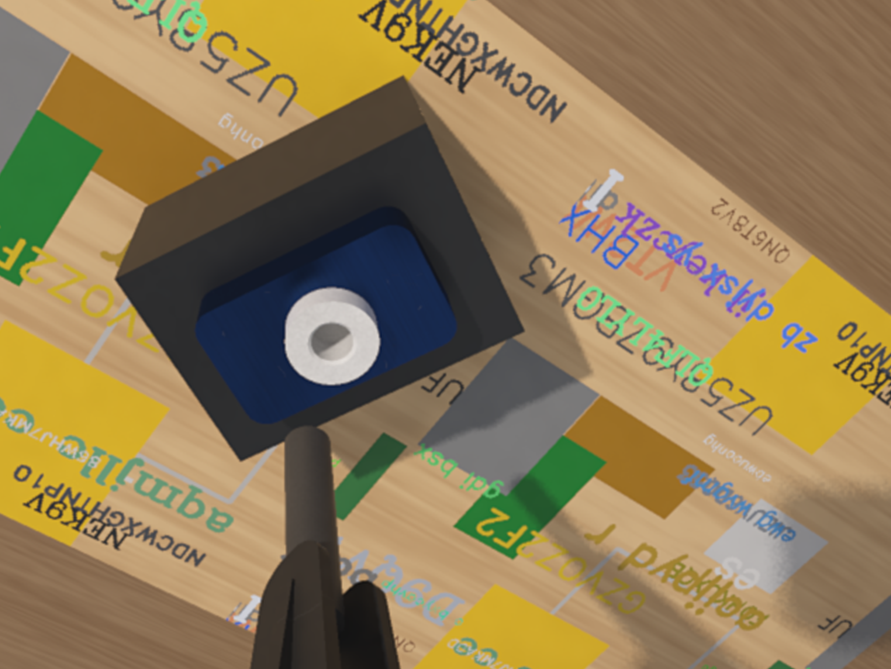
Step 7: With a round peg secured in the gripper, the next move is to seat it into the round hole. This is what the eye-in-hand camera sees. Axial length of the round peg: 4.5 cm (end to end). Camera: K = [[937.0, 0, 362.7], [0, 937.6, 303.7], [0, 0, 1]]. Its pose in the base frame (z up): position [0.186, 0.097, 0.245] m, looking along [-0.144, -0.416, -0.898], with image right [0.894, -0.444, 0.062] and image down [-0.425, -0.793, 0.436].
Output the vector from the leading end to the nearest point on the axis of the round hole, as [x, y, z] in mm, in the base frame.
[7.6, 2.2, 0.0]
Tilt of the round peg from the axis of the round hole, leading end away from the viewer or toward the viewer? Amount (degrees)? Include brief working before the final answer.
If it were straight, the round peg would be seen about 34° from end-on
It's seen about 39° from end-on
Its rear end leans 39 - 34 = 5° away from the viewer, so its leading end points toward the viewer
So: 5° toward
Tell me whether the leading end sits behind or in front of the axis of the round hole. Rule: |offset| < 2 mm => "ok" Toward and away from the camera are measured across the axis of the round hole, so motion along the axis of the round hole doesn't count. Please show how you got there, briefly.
Leading end at (307, 440), round hole at (332, 343)
Gap along the axis ≈ 28.7 mm
Pushed straight in, it lands at (306, 366)
Its miss has a component of 21.1 px away from the viewer
Scale that way ≈ 4.03 px/mm
Offset = 21.1 / 4.03 = 5.2 mm
So: Behind
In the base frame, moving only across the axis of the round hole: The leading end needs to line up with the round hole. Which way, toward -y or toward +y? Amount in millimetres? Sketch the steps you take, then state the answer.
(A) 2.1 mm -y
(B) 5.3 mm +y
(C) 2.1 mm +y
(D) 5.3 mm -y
Move to the right ≈ 5.9 mm, along [0.90, -0.43, 0.00]
Move away from the viewer ≈ -5.2 mm, along [-0.43, -0.90, 0.00]
y: 5.9 × -0.43 + -5.2 × -0.9 = 2.1 mm
So: C
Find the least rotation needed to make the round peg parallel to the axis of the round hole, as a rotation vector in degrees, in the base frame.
[-5, 1, 0]
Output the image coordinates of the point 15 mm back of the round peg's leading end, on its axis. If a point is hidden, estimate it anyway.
(309, 494)
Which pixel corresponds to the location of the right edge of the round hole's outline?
(353, 342)
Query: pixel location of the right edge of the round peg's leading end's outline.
(324, 439)
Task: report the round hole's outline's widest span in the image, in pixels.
43
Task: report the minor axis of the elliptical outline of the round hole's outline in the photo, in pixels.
37
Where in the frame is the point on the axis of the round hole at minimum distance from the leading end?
(337, 416)
